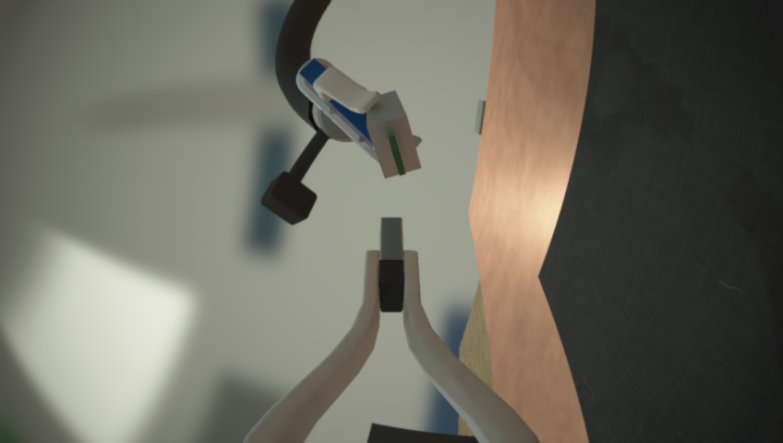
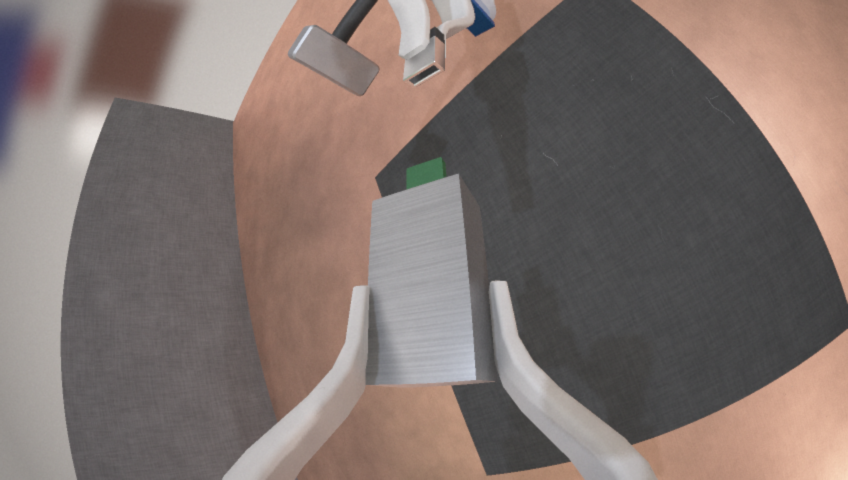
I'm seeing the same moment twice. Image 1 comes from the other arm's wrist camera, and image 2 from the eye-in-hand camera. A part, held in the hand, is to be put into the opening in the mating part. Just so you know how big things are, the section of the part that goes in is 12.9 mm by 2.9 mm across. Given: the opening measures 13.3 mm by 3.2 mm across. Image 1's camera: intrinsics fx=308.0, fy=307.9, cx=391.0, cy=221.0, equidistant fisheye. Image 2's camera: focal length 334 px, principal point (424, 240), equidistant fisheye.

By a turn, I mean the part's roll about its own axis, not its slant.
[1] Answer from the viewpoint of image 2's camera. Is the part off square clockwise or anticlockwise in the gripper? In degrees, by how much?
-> 24° anticlockwise
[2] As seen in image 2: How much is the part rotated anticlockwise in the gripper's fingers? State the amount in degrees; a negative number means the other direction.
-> 24
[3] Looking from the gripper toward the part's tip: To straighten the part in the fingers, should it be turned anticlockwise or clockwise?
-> clockwise
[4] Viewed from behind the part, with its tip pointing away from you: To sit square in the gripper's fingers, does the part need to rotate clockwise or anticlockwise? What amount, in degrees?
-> 24° clockwise
